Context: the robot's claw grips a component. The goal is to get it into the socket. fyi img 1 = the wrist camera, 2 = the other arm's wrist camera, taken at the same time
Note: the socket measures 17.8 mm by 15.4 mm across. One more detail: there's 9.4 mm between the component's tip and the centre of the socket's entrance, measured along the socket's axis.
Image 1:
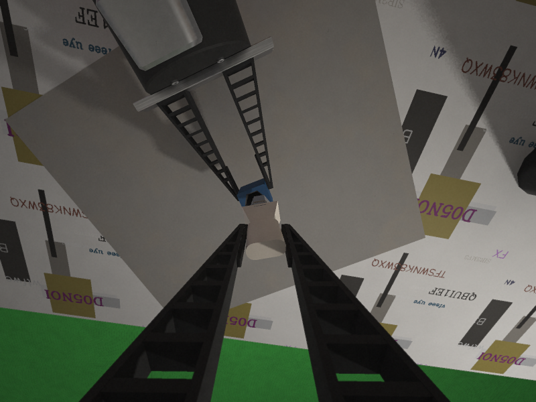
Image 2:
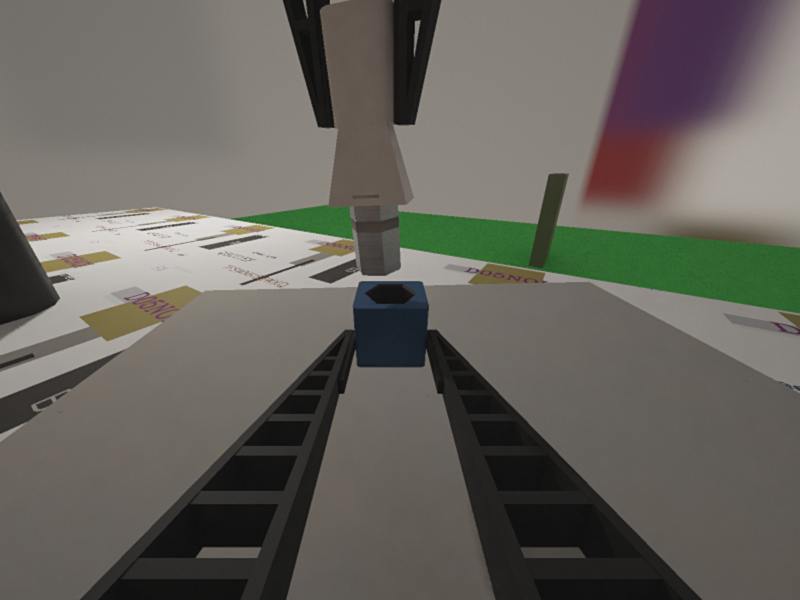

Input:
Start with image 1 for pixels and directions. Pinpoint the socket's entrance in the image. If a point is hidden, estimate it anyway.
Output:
(255, 201)
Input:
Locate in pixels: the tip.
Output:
(260, 203)
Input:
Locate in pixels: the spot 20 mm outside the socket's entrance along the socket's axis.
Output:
(254, 209)
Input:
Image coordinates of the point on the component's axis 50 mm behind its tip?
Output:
(263, 231)
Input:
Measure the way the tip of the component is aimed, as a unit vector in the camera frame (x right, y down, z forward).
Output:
[-0.05, -0.28, 0.96]
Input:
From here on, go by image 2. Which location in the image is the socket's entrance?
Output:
(390, 293)
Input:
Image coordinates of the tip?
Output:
(378, 268)
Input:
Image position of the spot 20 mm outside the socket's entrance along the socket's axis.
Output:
(390, 239)
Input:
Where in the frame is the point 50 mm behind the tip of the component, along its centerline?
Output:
(364, 99)
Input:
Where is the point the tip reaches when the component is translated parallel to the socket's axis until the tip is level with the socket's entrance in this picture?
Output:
(379, 292)
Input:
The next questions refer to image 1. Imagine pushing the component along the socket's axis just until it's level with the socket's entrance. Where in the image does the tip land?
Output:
(260, 200)
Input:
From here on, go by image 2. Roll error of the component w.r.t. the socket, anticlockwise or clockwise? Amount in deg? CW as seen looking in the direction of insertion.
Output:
Clockwise, 12°
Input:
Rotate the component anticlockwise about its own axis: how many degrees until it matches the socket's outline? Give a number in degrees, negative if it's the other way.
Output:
12
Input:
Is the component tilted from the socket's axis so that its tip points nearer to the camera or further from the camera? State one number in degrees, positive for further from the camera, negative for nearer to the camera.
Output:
0
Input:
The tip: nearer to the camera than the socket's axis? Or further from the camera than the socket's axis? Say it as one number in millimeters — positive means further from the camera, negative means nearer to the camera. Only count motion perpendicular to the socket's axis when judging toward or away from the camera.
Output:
0.7
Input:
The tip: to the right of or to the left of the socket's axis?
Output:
Left
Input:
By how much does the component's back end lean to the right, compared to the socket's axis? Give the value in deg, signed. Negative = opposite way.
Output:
-3
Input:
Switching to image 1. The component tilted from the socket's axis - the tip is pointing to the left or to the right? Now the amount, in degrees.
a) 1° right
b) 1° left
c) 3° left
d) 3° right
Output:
c
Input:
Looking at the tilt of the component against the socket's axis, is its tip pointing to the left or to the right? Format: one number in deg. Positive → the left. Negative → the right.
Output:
3
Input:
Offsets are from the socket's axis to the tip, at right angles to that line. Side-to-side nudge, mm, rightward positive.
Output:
-4.1 mm
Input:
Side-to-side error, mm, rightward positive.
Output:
4.1 mm
